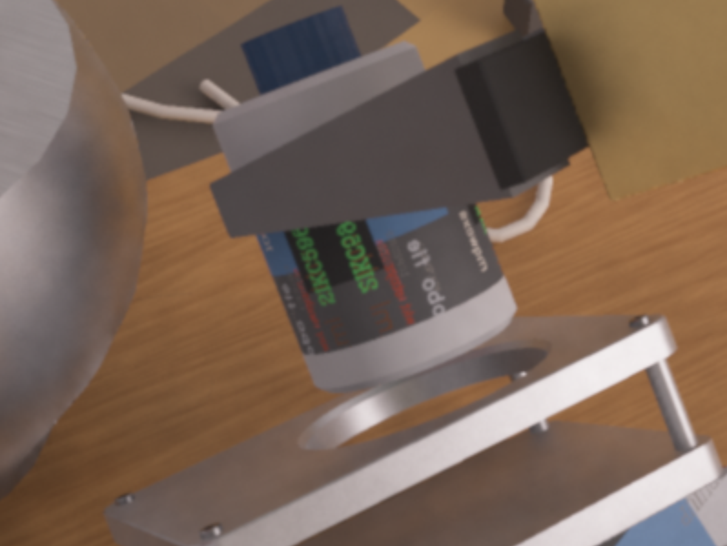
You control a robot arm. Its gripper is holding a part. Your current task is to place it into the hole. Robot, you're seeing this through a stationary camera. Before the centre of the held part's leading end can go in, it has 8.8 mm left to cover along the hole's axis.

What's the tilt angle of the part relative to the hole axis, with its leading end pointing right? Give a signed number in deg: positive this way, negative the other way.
0
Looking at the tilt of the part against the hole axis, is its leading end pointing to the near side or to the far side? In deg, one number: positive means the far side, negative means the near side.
0
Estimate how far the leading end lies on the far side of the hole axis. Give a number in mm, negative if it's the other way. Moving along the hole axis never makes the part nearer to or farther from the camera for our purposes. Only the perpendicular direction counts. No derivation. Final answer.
-1
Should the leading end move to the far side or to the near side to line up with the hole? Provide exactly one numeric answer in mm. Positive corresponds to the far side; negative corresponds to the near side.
1
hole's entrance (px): (424, 392)
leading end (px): (418, 353)
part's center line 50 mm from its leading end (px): (336, 140)
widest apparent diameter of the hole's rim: 258 px
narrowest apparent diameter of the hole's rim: 50 px
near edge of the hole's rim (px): (433, 417)
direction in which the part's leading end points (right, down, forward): [0.36, 0.93, 0.07]
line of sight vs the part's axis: 80 deg
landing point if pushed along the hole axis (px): (433, 390)
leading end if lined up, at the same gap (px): (410, 355)
